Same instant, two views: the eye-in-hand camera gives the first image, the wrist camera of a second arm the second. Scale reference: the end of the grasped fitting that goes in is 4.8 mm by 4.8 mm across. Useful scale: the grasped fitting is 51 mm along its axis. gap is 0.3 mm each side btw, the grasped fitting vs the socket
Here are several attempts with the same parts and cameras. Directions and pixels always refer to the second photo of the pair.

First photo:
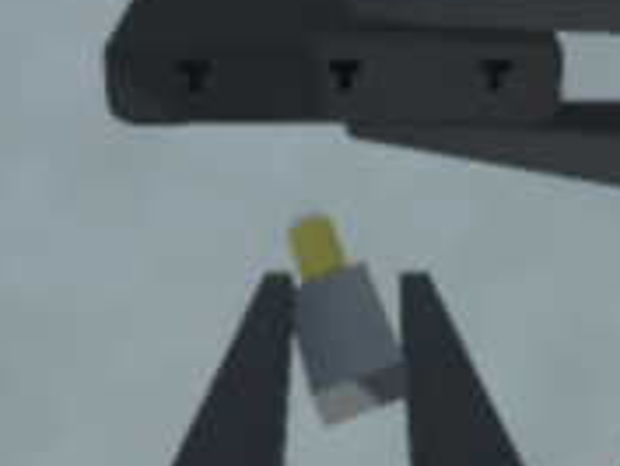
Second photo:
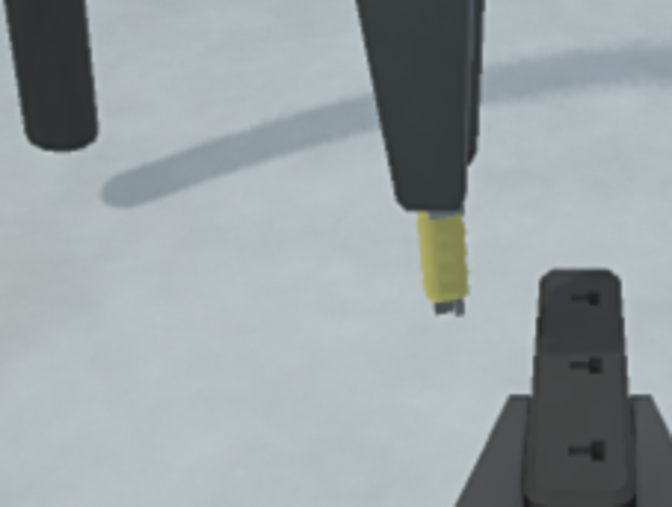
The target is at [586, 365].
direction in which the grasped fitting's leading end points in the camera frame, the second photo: [-0.01, 0.80, 0.60]

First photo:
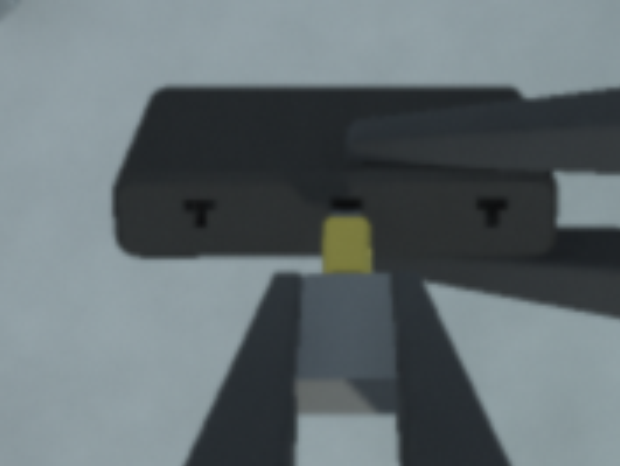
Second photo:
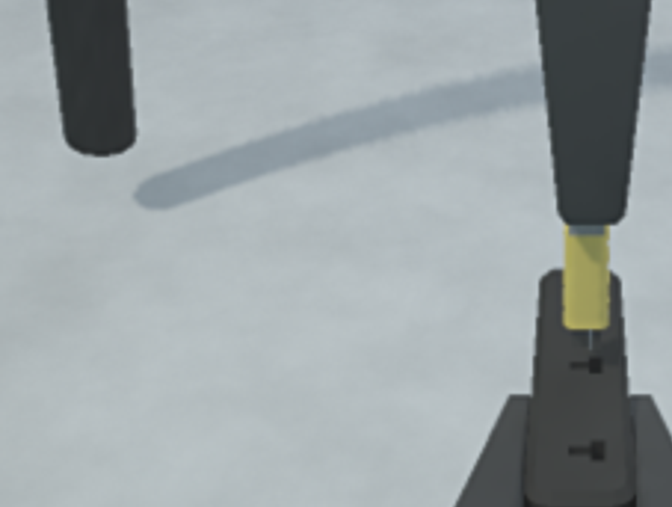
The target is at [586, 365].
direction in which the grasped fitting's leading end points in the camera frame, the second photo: [0.00, 0.89, 0.47]

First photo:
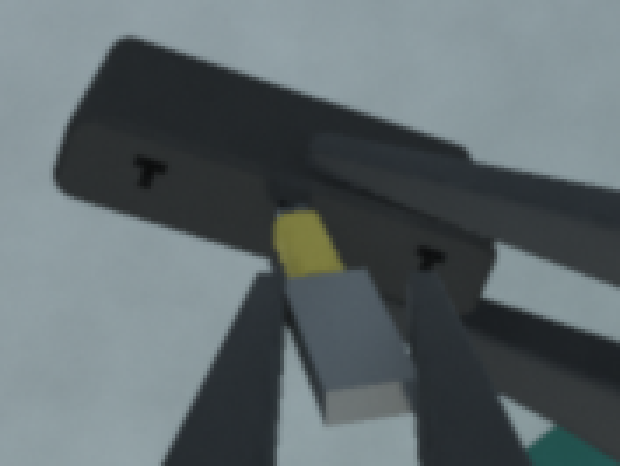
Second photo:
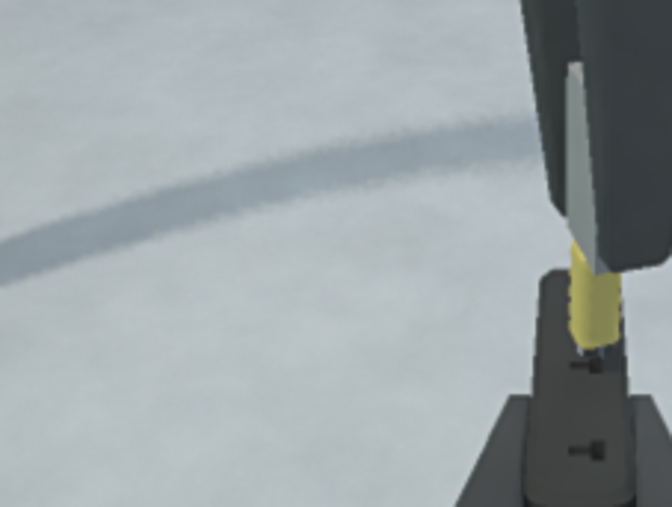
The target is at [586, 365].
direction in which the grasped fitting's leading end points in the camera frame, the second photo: [-0.01, 0.74, 0.67]

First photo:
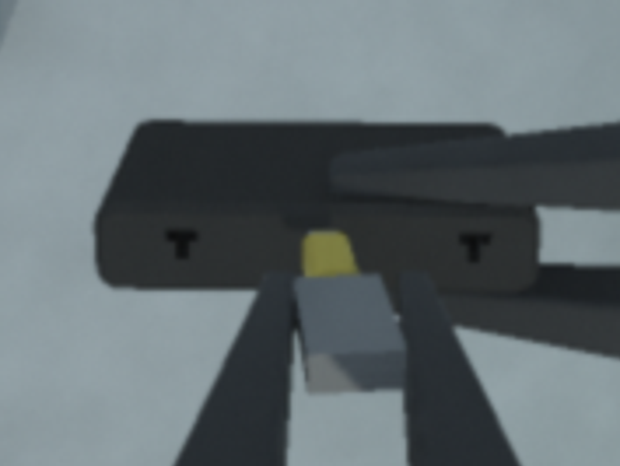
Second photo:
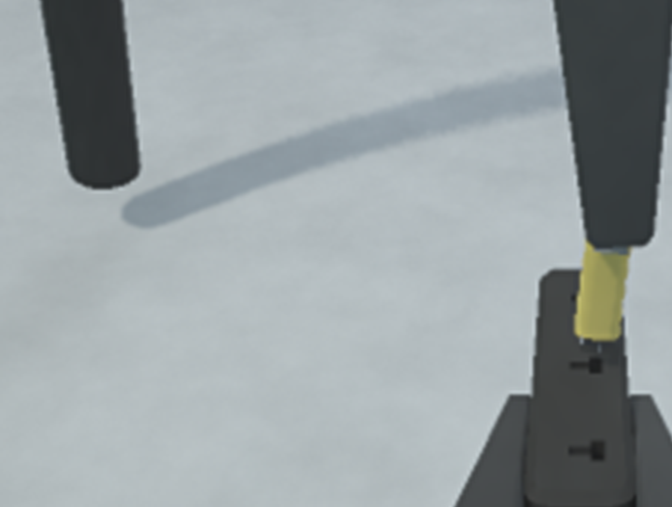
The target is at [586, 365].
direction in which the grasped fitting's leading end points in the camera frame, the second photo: [-0.10, 0.83, 0.54]

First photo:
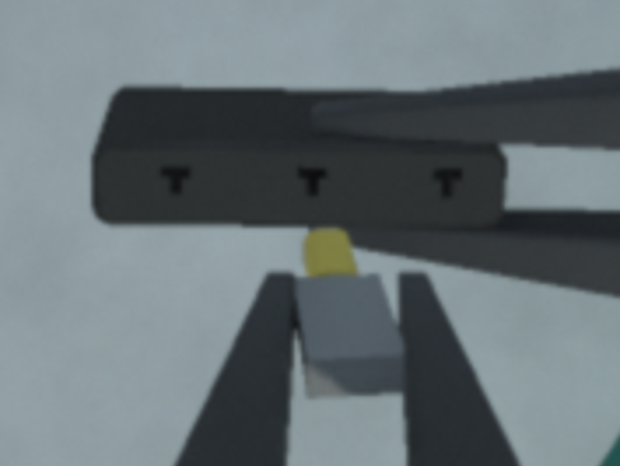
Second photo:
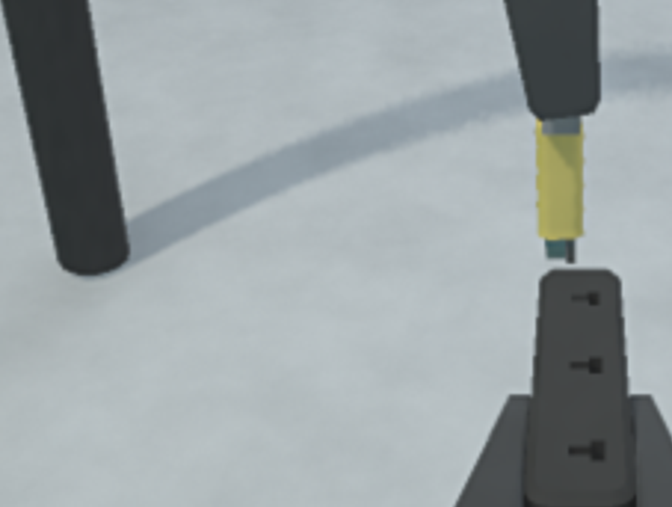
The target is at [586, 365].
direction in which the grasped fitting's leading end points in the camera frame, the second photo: [0.00, 0.89, 0.47]

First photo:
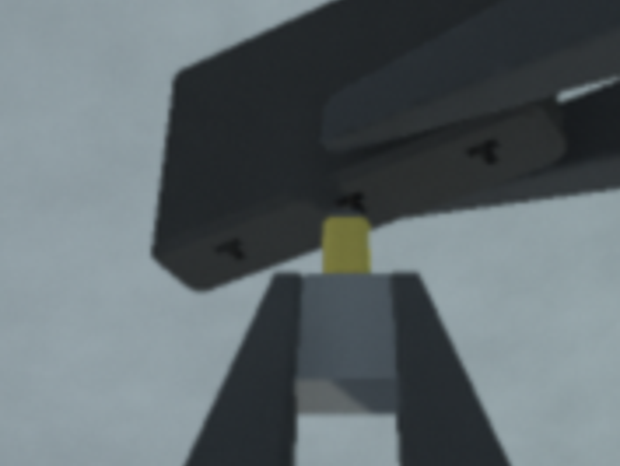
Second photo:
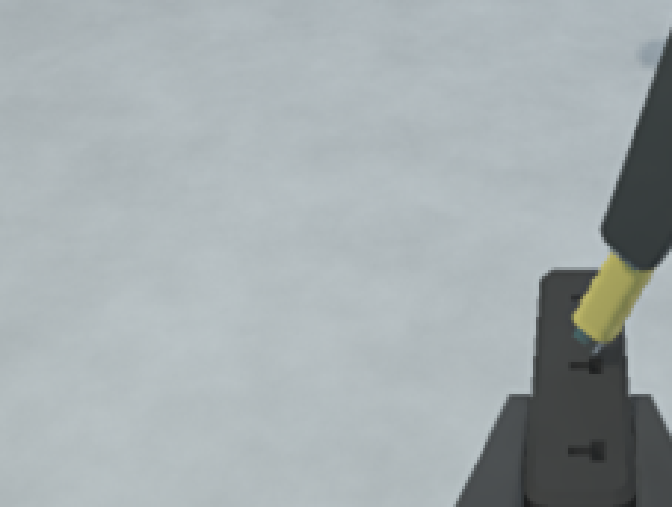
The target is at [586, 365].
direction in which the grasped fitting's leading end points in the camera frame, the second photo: [-0.38, 0.69, 0.62]
